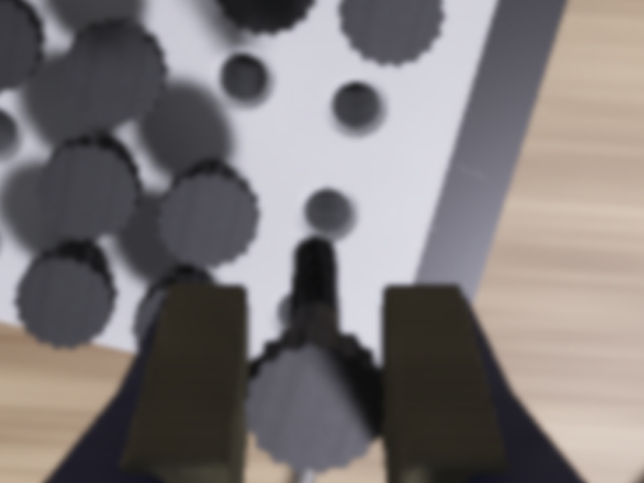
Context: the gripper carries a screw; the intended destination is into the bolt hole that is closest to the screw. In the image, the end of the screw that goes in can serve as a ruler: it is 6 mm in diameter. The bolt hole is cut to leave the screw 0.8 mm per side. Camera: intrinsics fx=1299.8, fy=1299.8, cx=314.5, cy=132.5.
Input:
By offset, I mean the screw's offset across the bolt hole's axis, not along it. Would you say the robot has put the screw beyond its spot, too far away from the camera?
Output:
No
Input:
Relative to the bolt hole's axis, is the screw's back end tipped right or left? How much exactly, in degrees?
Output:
0°
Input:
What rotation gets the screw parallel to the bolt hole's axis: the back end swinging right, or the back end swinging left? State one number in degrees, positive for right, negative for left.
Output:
0
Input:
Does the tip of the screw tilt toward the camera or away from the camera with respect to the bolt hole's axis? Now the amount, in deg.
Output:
1° toward
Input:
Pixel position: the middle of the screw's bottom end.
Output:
[315, 255]
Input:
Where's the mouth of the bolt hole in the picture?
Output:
[327, 213]
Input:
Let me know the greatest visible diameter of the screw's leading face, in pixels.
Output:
45
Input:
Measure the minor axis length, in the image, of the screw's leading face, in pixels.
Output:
41
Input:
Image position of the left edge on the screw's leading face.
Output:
[292, 255]
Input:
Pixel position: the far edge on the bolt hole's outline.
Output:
[327, 236]
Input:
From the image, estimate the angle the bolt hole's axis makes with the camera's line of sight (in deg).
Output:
20
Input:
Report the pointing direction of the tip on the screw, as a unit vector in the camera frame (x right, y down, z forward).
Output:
[0.00, -0.30, 0.95]
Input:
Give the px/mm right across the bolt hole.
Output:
6.5
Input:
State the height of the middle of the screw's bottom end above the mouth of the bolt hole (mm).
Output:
32
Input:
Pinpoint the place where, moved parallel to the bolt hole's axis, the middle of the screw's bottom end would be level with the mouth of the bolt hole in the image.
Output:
[316, 176]
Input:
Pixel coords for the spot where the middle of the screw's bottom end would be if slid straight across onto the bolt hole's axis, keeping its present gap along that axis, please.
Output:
[327, 297]
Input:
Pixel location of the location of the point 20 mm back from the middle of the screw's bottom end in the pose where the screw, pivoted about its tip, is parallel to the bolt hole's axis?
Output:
[314, 321]
